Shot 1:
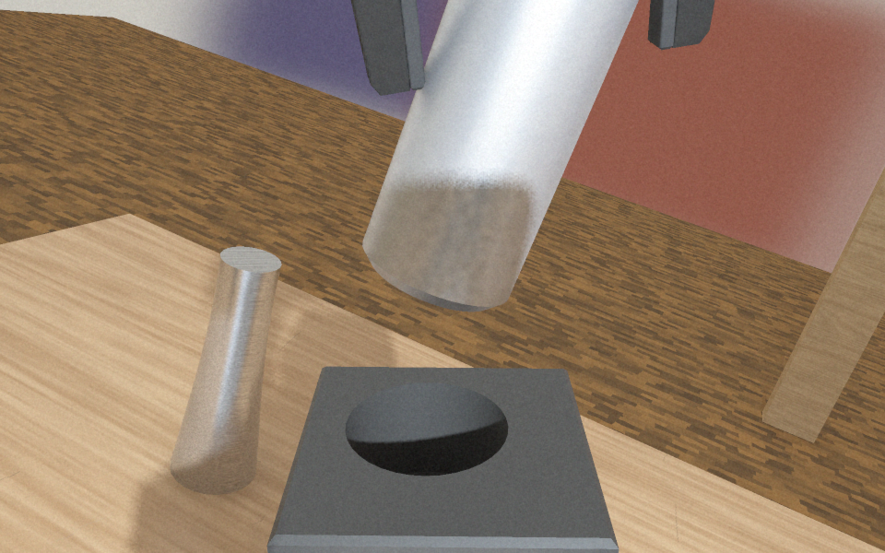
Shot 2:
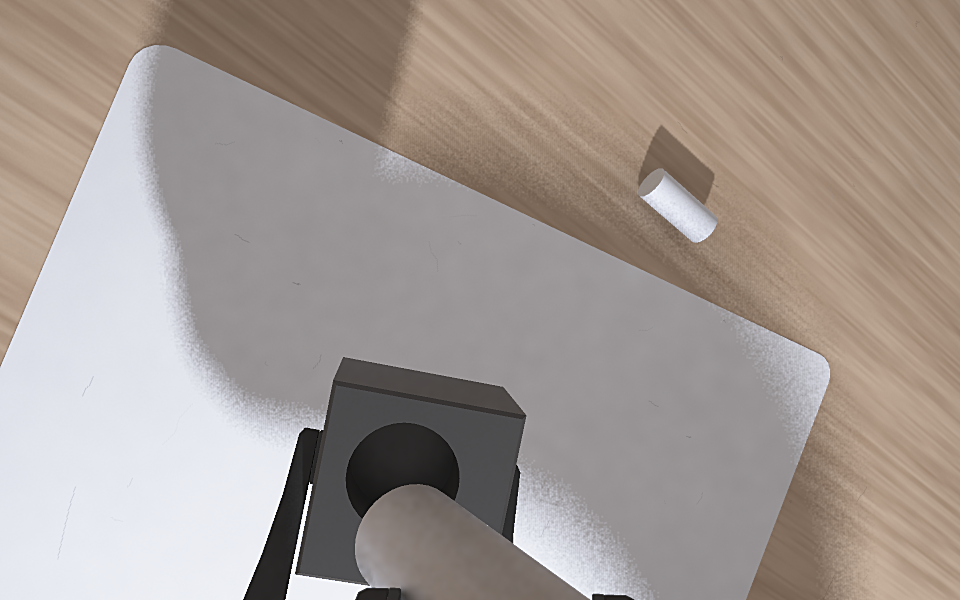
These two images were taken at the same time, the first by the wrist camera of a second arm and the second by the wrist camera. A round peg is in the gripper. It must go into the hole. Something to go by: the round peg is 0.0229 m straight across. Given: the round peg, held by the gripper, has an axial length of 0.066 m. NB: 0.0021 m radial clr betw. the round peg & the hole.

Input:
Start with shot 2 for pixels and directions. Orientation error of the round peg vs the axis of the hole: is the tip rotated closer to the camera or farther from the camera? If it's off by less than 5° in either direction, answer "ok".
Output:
ok
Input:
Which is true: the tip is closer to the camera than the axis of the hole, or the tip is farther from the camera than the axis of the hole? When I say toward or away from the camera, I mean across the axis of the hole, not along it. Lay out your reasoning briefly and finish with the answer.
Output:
Shot 2: tip at (405, 536), hole at (403, 478)
Shot 1: tip at (431, 279), hole at (427, 424)
Let g be the gap along the axis, d the offset away from shot 2's camera, and s the offset to the right in shot 2
s ≈ -0.1 mm
In shot 2 it looks 11.5 mm out along the axis: 0.27 g + 0.96 d = 11.5
In shot 1 it looks 21.1 mm out along the axis: 0.83 g - 0.54 d + 0.12 s = 21.1
Solving: g = 28.1 mm, d = 4.1 mm
=> Farther
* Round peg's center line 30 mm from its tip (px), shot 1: (508, 84)
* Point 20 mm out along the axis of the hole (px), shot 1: (426, 316)
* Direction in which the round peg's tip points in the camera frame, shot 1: [-0.35, 0.88, 0.32]
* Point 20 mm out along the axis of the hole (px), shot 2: (404, 505)
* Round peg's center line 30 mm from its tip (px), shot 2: (469, 595)
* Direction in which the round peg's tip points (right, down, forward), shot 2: [-0.45, -0.08, 0.89]
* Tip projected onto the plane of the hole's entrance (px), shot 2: (403, 495)
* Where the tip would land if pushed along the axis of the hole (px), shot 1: (431, 438)
